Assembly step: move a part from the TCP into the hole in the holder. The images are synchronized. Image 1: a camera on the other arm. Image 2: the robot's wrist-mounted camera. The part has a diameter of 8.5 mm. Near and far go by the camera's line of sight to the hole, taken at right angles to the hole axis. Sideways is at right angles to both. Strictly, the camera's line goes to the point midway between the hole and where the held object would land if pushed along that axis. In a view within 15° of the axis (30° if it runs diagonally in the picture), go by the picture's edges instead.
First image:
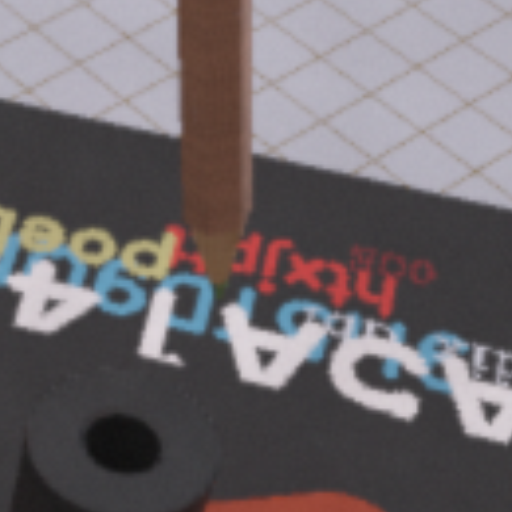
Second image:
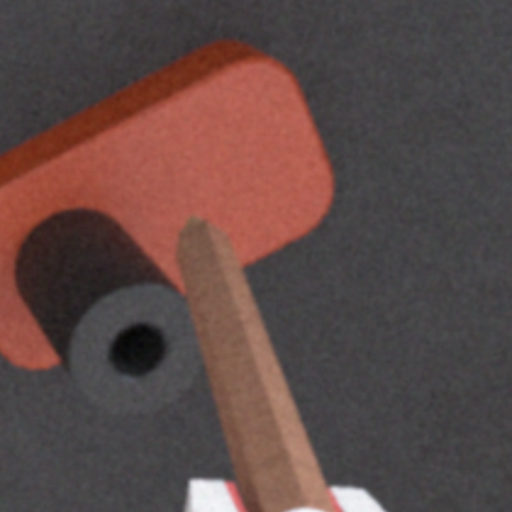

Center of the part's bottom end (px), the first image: [218, 297]
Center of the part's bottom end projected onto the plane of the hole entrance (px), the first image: [213, 316]
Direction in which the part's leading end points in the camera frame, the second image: [0.07, -0.40, 0.91]
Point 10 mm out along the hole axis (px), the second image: [156, 375]
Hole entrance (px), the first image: [123, 439]

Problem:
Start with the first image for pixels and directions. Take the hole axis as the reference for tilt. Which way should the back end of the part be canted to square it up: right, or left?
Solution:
It should be canted right.

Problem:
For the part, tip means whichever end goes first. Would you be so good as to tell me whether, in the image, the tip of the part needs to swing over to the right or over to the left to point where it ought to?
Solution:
It needs to swing 12° over to the left.
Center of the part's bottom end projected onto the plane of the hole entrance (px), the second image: [185, 211]
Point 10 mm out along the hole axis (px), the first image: [137, 389]

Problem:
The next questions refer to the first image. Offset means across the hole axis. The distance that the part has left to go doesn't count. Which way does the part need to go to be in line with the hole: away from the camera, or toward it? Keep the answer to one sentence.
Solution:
It needs to go toward the camera.

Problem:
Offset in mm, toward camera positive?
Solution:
-24 mm
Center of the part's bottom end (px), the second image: [192, 217]
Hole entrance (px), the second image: [139, 352]
